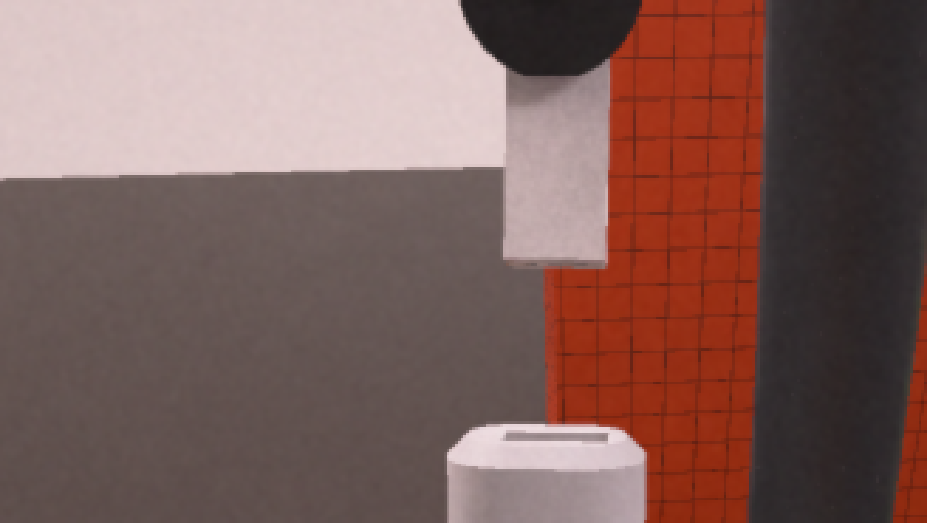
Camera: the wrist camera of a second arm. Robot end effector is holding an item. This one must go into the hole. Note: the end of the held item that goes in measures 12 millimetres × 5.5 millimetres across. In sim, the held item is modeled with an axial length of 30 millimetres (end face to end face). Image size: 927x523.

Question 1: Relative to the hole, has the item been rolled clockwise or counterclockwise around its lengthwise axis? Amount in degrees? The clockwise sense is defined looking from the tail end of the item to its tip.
0.0 degrees
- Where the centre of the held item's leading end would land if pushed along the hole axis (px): (555, 427)
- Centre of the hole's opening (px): (556, 436)
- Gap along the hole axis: 19.8 mm
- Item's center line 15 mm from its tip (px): (558, 136)
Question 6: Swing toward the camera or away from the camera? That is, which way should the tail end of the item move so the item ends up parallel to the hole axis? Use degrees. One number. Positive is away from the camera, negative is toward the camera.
-10.2
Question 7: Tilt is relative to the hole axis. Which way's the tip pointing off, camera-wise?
Toward the camera.
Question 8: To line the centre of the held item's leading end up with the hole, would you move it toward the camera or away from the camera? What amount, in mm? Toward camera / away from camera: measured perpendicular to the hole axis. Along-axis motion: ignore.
6.1 mm toward
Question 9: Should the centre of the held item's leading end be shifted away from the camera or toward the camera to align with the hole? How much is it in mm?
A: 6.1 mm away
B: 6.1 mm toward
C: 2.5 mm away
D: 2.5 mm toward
B
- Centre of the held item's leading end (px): (555, 264)
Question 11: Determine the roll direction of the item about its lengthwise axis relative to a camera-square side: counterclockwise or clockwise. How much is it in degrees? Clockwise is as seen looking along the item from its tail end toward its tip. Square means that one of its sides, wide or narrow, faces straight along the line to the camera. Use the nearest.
3.5 degrees clockwise
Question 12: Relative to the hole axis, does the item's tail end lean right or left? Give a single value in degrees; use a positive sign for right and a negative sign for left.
1.1
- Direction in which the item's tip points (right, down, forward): [-0.02, 1.00, 0.09]
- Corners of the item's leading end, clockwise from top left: (503, 260), (605, 262), (605, 268), (507, 266)
